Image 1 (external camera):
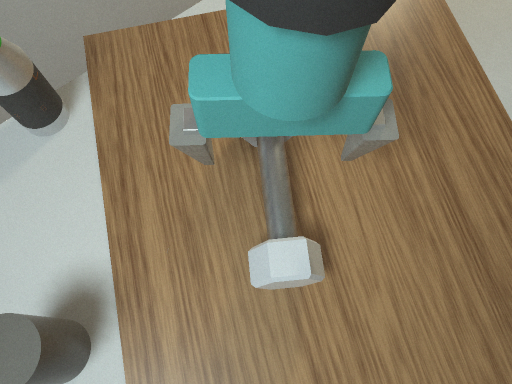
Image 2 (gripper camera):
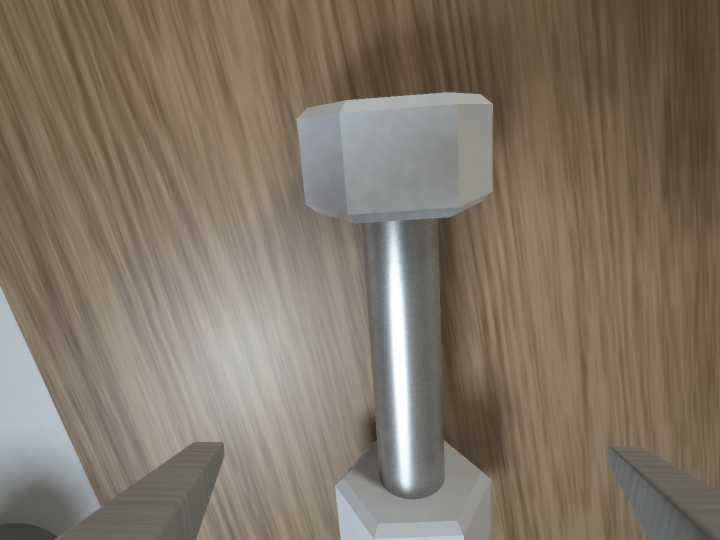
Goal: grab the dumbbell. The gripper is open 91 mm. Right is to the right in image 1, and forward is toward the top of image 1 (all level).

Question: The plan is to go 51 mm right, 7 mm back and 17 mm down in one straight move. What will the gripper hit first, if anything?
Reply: Nothing
